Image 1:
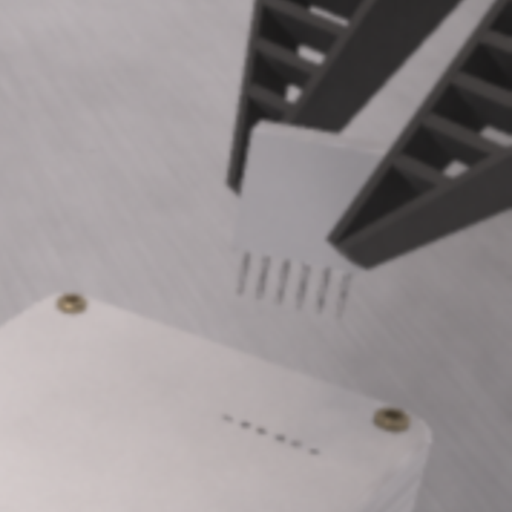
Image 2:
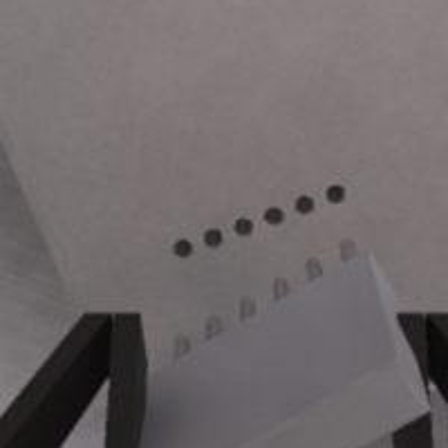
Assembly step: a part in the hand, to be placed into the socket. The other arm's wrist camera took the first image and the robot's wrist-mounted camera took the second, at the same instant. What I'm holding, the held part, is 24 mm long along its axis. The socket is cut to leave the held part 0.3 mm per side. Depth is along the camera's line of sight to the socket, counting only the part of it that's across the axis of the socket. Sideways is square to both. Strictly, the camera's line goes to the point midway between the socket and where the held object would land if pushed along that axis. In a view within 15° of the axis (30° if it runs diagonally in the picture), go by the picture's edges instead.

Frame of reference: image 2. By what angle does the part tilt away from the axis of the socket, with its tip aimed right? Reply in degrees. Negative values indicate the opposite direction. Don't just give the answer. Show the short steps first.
Tip at [263, 294]
20 mm back along its center line: [275, 431]
If it were straight, that would be at [266, 423]
The difference has a component of 8.8 px right
At about 18.62 px/mm, that's 8.8 / 18.62 = 0.5 mm
Its rear end leans asin(0.5 / 20) = 1° that way, so its tip points left
So: -1
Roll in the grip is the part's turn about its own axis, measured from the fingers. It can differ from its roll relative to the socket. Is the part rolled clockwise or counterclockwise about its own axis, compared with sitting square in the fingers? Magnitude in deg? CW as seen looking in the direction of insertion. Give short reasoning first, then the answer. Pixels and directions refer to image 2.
Across its tip, its midline runs from [177, 344] to [351, 243]
Square in the fingers, that would run from [161, 295] to [365, 292]
So it's rolled about 31° counterclockwise
So: Counterclockwise, 31°
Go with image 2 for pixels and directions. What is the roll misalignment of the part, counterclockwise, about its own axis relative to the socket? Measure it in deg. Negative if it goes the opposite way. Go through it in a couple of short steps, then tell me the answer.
Across its tip, its midline runs from [177, 344] to [351, 243]
Matched to the socket, that would run from [168, 328] to [360, 259]
So it's rolled about 11° counterclockwise
So: +11
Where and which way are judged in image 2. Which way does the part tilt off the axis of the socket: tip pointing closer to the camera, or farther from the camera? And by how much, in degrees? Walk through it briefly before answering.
If it were straight, the part would be seen about 20° from end-on
It's seen about 22° from end-on
Its rear end leans 22 - 20 = 2° farther from the camera, so its tip points closer to the camera
So: Closer, 2°
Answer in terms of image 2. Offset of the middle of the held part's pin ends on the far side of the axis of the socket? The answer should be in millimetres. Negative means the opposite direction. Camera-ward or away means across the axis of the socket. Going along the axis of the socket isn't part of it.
-1.7
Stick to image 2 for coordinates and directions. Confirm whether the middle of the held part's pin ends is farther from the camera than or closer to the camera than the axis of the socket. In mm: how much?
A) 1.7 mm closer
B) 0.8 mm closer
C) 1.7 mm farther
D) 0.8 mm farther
A
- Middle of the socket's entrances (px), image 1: [271, 433]
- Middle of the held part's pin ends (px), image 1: [288, 304]
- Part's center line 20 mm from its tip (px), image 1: [317, 163]
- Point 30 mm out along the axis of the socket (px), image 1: [313, 240]
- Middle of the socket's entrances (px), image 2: [258, 222]
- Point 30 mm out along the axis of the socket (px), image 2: [261, 374]
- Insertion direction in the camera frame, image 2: [-0.01, -0.31, 0.95]
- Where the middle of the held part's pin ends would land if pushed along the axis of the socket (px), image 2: [261, 200]
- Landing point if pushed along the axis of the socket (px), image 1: [260, 436]
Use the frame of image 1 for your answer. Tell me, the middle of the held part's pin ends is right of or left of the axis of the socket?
Left
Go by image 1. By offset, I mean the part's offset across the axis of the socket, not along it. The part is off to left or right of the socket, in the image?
Left
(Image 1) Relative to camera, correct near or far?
Far
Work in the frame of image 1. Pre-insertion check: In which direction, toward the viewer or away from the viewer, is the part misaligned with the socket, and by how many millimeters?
Toward the viewer, 1.2 mm
